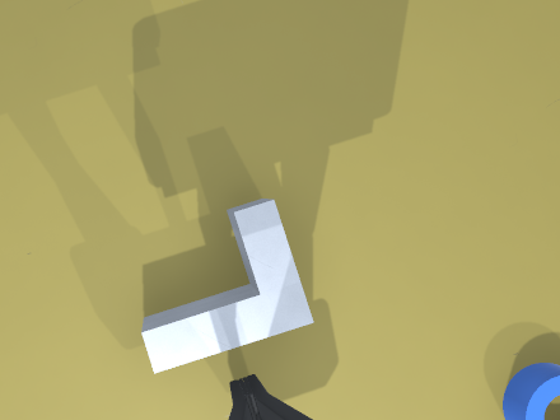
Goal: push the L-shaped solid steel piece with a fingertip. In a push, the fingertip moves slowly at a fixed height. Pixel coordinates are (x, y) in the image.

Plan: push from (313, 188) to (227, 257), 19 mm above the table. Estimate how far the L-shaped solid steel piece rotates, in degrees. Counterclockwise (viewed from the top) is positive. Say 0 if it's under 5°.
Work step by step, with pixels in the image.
In the image, it goes mostly left.
The center of mass is at (236, 293).
The push's line passes above the center of mass.
Pushing left, above the center of mass, turns it counterclockwise.
Answer: 21
